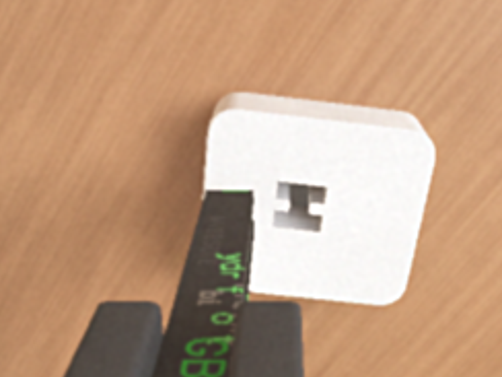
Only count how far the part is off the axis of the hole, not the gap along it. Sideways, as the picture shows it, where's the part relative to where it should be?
Too far left
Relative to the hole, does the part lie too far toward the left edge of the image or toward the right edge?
It lies too far toward the left edge.
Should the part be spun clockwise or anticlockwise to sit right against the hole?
clockwise
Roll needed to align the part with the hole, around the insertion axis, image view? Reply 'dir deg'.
cw 6.9
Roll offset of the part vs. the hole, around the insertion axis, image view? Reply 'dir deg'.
ccw 6.9
